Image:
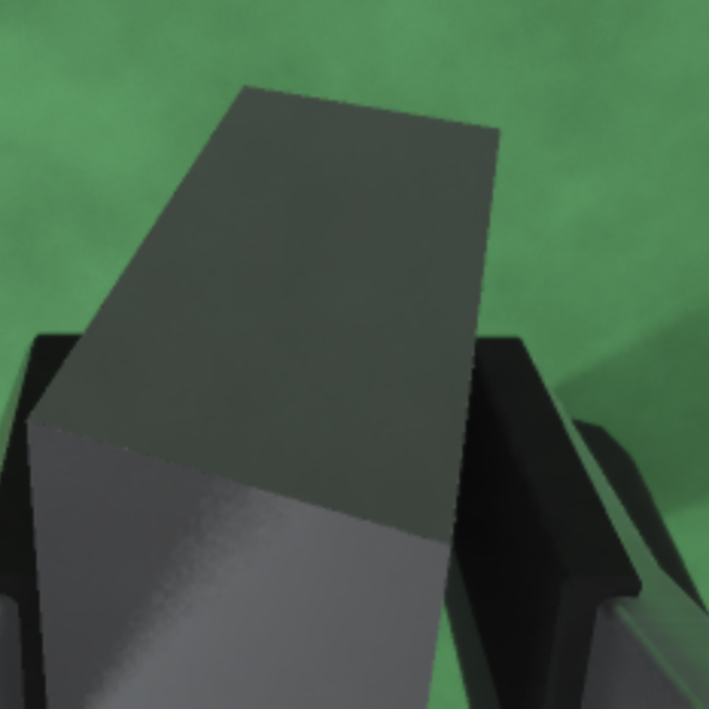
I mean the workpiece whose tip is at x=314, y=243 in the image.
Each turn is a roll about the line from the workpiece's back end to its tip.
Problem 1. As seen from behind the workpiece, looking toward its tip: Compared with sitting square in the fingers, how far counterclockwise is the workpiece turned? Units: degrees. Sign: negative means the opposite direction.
19

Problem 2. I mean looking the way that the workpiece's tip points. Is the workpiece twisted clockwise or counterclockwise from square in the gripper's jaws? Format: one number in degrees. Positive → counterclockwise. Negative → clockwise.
19

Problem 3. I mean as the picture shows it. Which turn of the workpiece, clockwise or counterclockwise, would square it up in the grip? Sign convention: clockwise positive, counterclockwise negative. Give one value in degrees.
-19
